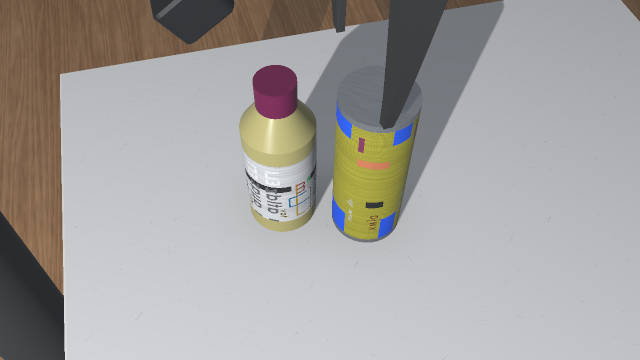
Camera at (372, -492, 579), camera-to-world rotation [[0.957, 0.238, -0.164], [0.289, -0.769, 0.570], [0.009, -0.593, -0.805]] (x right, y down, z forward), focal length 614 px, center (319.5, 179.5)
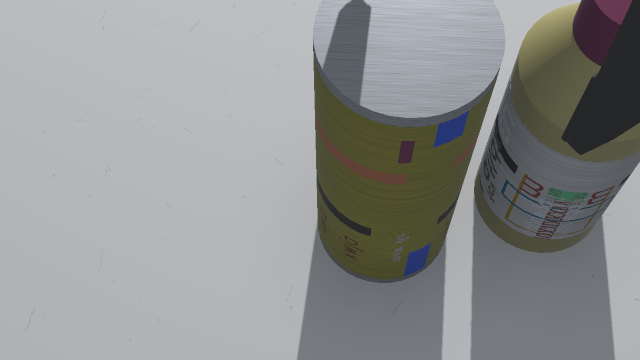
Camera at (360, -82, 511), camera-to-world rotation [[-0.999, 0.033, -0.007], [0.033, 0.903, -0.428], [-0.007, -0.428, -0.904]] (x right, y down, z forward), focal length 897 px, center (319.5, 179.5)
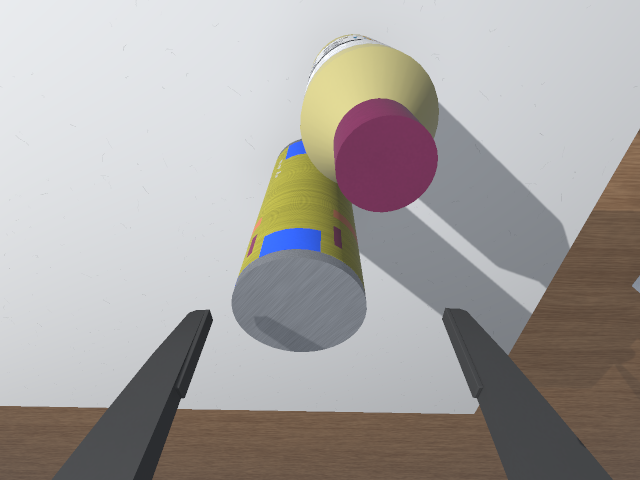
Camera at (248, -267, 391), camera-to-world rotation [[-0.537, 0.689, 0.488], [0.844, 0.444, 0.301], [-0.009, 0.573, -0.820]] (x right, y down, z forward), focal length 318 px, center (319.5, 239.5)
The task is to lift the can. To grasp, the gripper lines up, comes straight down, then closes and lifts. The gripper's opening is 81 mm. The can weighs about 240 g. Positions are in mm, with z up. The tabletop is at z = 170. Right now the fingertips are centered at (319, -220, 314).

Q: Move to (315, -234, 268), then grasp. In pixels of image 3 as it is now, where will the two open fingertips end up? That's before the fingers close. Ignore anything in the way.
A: (214, 219) and (394, 217)

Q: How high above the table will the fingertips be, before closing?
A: 98 mm

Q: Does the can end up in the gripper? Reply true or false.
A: false
